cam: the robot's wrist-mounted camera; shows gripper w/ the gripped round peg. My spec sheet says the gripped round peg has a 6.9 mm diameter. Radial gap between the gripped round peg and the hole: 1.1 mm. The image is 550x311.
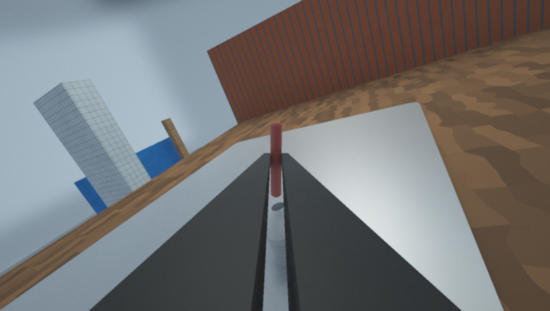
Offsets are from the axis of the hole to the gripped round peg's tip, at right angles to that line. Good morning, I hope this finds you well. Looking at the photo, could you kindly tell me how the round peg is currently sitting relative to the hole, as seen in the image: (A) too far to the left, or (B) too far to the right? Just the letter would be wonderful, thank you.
B
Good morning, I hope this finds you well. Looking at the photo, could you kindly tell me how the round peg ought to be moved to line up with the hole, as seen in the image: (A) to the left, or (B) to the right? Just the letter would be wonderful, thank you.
A
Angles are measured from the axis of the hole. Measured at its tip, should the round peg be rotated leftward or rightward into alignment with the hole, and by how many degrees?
Rightward, 19.7°
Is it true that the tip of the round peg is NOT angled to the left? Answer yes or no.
no
